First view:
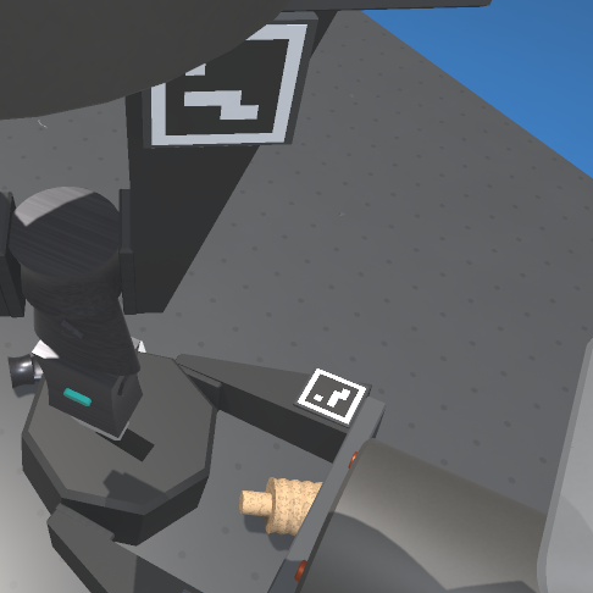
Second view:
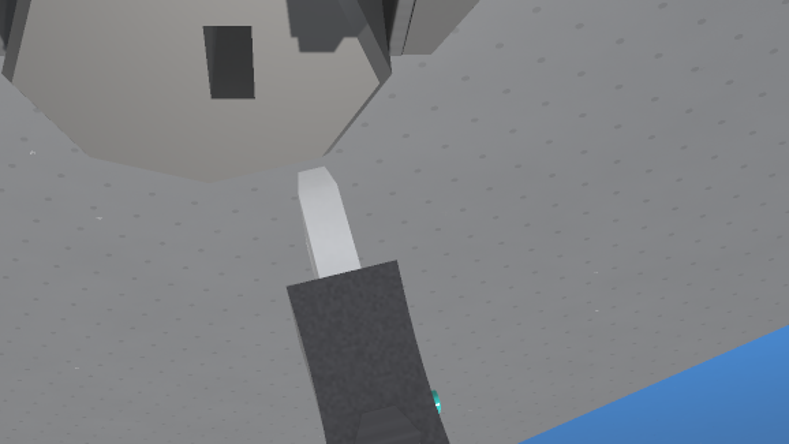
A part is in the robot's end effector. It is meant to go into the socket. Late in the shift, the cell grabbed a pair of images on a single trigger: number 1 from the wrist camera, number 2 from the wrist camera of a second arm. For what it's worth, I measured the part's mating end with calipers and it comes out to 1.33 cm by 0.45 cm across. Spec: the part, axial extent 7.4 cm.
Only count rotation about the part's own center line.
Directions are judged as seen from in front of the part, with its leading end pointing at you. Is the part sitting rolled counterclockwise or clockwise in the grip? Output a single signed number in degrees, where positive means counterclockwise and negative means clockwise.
28
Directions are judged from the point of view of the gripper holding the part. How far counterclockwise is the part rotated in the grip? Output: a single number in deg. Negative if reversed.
-28
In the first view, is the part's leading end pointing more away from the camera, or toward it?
Away
